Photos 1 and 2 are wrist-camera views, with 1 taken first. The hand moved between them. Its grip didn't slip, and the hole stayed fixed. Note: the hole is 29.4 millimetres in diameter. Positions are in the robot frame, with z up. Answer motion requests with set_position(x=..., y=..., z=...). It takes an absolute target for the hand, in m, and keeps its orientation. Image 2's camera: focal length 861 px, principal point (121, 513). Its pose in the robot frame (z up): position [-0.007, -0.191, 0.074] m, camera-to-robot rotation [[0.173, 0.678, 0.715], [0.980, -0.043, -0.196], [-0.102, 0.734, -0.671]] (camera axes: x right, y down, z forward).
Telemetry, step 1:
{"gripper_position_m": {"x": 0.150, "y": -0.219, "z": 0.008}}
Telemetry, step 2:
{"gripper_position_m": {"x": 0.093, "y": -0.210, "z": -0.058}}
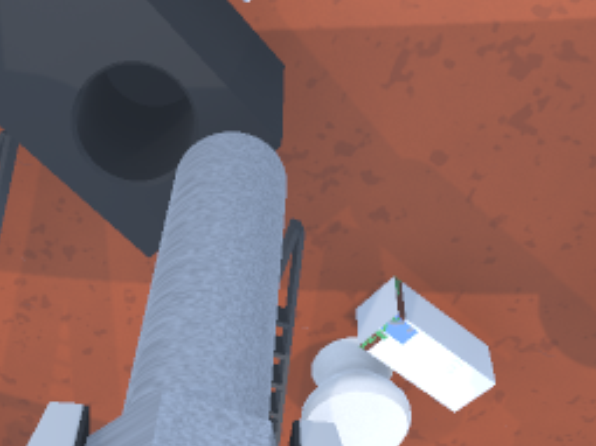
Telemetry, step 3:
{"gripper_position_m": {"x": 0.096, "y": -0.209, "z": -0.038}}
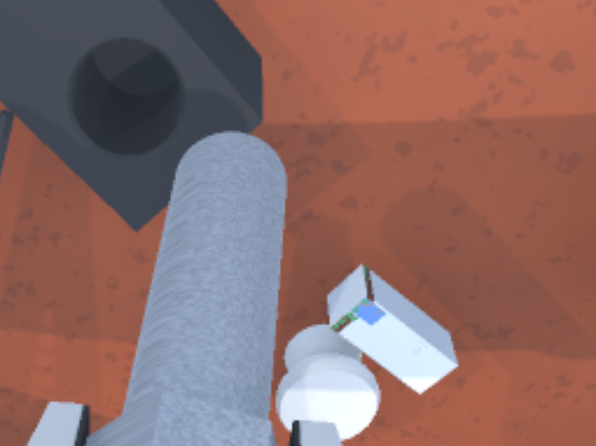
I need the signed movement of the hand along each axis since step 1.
{"x": -0.054, "y": 0.010, "z": -0.046}
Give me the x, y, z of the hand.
{"x": 0.096, "y": -0.209, "z": -0.038}
